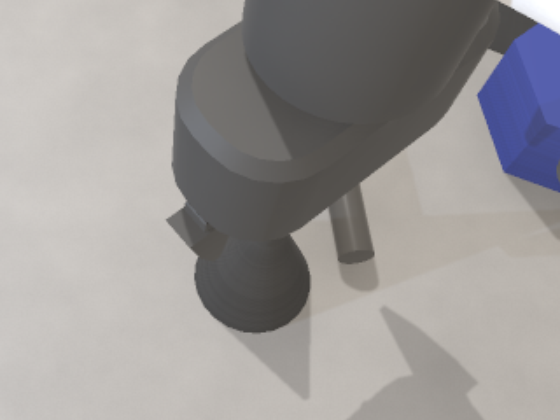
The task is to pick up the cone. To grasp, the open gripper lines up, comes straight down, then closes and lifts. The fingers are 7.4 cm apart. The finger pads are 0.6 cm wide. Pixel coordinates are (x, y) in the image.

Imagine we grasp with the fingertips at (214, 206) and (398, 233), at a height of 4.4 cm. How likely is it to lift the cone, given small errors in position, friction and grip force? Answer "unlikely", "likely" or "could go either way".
unlikely
